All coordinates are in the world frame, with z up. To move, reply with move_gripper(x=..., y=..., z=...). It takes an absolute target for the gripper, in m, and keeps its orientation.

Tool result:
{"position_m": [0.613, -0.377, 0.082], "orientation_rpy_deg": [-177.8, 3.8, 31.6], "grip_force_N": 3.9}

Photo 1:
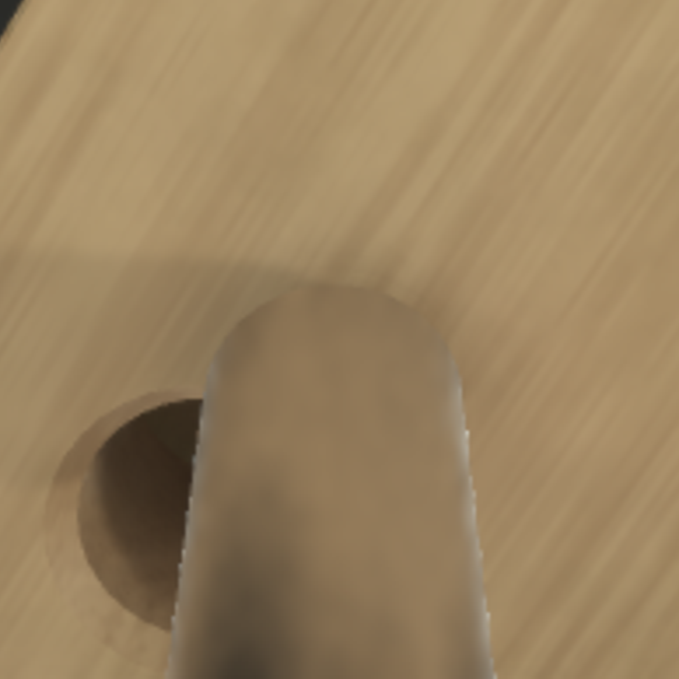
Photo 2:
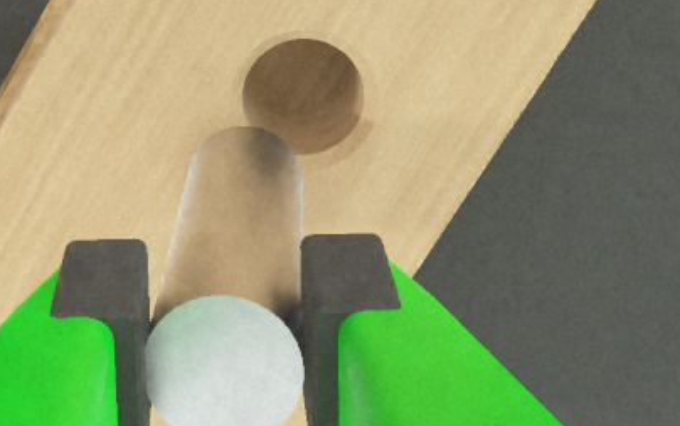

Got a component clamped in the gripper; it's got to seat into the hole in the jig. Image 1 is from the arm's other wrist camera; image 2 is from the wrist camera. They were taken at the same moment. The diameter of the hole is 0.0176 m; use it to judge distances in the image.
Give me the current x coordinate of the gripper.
0.613 m
